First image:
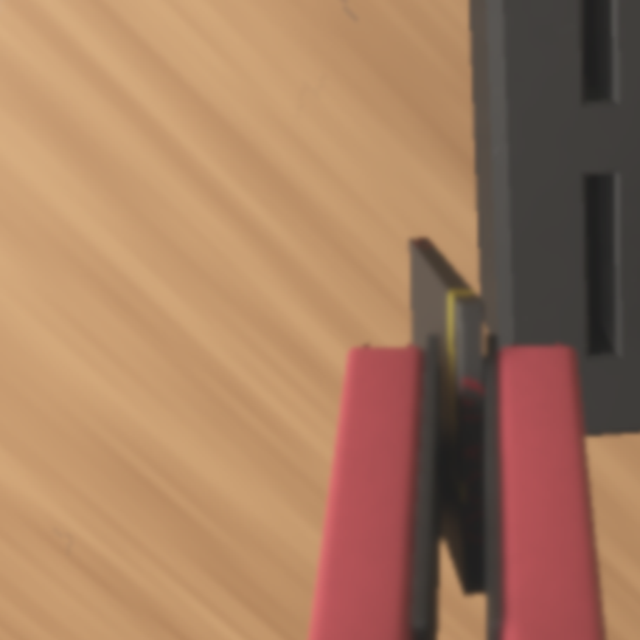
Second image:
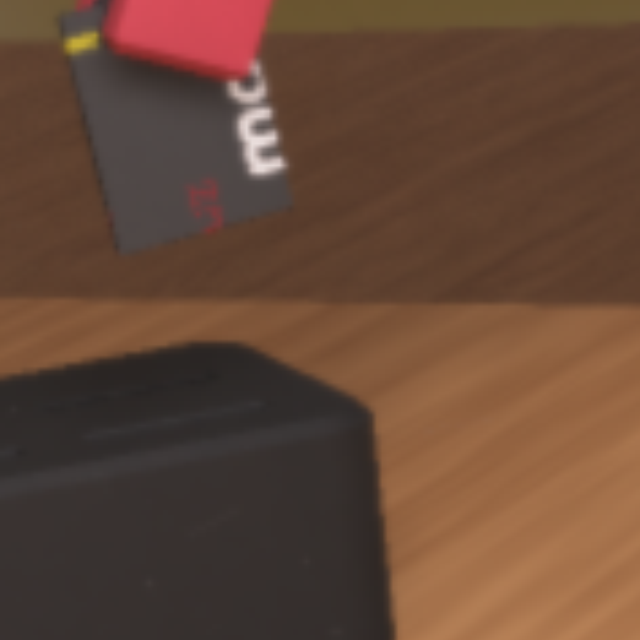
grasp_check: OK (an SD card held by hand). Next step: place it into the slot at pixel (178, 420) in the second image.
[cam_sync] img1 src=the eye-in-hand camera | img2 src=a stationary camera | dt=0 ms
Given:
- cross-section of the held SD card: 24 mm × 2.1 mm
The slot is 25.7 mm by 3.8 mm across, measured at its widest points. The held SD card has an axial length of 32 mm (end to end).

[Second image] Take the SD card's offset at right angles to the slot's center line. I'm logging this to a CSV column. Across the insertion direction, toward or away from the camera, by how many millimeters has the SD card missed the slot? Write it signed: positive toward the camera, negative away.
25.2
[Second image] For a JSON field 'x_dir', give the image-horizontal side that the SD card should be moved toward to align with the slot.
left
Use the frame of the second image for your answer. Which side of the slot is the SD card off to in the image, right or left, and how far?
Right, 6.3 mm
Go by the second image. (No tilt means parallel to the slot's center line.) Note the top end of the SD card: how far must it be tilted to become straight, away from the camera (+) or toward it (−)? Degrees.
-4°
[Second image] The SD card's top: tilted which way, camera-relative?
Away from the camera.
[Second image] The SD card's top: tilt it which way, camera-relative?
Toward the camera.
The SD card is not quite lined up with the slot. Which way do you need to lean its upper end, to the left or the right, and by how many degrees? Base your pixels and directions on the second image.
To the right, 8°
